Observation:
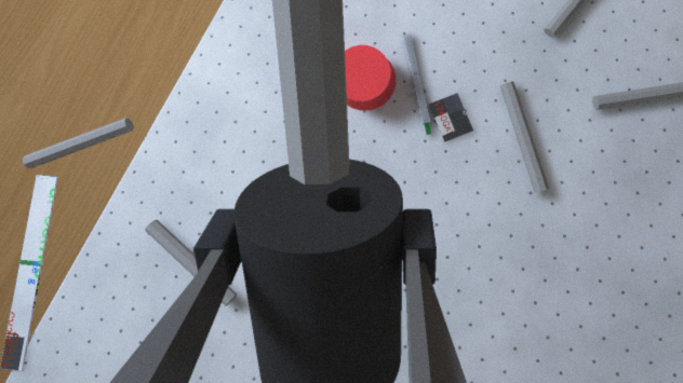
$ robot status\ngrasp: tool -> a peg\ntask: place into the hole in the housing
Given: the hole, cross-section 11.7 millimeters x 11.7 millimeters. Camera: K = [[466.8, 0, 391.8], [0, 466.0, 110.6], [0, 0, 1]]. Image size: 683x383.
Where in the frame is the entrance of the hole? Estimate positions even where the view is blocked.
(349, 199)

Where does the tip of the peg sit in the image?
(320, 169)

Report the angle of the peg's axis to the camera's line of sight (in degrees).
60°

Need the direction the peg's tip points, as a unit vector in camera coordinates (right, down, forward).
[0.00, 0.92, 0.40]

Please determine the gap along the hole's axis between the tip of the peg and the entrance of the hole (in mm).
27.3 mm

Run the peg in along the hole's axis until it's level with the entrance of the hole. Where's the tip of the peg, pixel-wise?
(328, 284)

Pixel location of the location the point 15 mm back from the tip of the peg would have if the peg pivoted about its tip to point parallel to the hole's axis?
(314, 91)

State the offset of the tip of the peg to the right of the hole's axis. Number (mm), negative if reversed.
-5.8

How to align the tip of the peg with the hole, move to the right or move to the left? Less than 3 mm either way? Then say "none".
Right

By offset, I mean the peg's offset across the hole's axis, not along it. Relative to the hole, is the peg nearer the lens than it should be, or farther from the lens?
Nearer

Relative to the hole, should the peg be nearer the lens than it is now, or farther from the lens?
Farther

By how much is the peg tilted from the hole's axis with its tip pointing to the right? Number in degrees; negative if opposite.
0
